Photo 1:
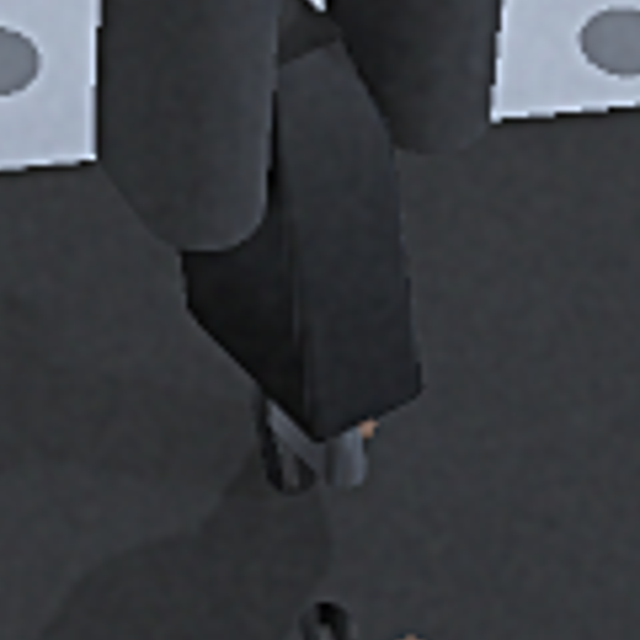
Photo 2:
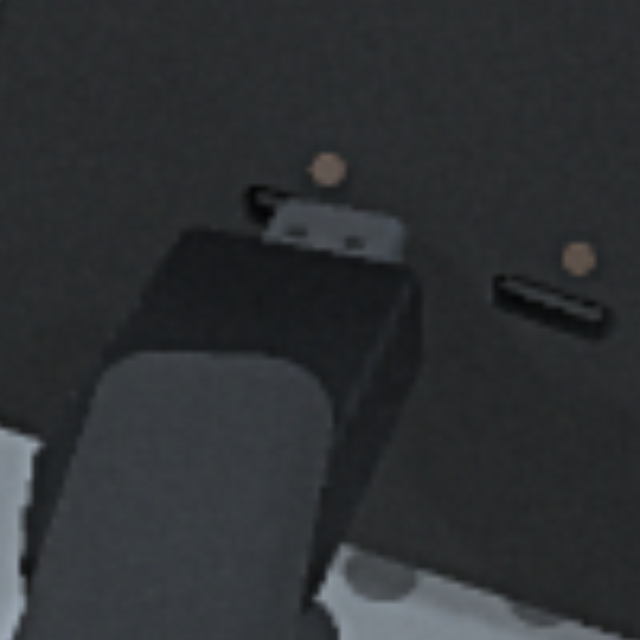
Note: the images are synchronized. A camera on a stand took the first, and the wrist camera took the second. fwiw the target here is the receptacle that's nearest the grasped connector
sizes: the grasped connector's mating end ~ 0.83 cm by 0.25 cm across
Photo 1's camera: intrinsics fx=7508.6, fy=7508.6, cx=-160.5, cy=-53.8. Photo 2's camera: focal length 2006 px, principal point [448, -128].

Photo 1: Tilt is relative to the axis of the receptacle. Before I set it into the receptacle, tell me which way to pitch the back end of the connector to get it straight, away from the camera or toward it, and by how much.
Toward the camera by 9°

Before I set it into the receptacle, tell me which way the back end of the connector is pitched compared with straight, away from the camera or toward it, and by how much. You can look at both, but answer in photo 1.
Away from the camera by 9°

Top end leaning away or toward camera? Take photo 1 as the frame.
away

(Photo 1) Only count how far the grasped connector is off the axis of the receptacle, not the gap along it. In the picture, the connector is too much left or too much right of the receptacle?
Too much right

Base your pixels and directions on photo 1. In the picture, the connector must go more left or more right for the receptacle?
More left

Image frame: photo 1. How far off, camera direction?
2 mm too close to the camera.

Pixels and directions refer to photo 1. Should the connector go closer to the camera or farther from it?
Farther

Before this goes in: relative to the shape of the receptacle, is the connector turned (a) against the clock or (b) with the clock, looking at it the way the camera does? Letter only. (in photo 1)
a

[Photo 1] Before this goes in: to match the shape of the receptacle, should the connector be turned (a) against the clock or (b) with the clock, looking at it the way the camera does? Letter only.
b

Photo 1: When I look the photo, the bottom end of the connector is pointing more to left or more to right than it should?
right

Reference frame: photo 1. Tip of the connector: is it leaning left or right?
Right.
